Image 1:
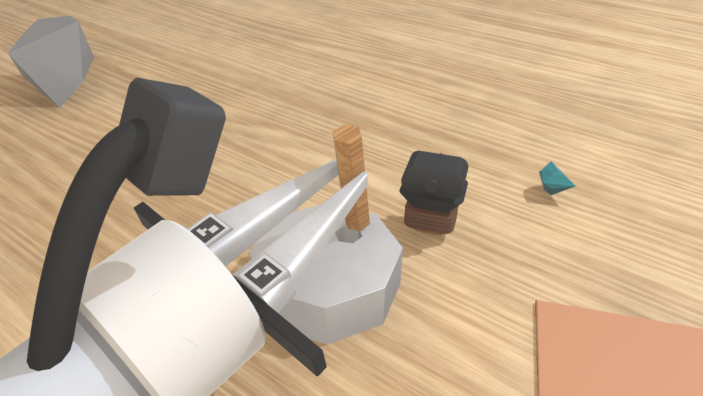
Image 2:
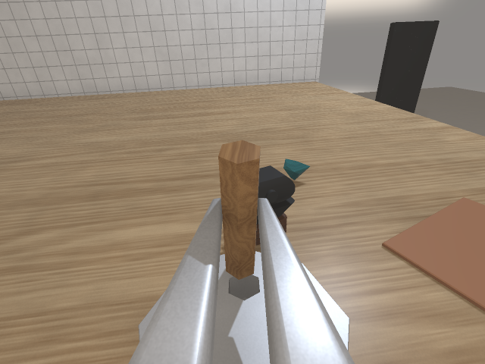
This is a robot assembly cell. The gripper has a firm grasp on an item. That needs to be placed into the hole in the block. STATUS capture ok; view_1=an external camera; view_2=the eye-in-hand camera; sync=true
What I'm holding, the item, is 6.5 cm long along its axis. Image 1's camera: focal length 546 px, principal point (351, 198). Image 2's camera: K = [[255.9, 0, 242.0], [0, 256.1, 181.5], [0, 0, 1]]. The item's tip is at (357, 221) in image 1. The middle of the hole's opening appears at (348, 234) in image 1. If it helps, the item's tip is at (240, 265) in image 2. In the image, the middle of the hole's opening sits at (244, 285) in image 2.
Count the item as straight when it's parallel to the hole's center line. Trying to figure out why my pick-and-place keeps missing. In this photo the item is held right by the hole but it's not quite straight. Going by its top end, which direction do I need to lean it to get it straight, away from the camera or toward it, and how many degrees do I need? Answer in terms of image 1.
Away from the camera, 8°

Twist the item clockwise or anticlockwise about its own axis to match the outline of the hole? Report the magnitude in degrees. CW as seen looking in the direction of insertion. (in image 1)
7 degrees anticlockwise

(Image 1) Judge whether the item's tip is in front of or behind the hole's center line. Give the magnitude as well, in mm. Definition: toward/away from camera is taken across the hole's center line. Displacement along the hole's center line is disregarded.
8 mm behind

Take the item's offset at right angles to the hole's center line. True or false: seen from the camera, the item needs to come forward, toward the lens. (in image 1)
True

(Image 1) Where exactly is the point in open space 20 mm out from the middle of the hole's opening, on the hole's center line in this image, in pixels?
(348, 206)

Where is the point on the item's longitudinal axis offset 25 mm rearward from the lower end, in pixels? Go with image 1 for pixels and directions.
(353, 191)

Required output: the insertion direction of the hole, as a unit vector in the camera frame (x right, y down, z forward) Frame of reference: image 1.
[0.00, 0.80, 0.60]

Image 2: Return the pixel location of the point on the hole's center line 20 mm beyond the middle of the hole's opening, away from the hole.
(242, 253)

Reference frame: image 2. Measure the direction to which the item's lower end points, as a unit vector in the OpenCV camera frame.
[0.00, 0.79, 0.61]

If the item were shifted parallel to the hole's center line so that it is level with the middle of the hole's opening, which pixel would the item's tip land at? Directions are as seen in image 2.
(240, 270)

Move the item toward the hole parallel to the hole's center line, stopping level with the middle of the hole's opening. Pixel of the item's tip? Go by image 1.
(357, 225)
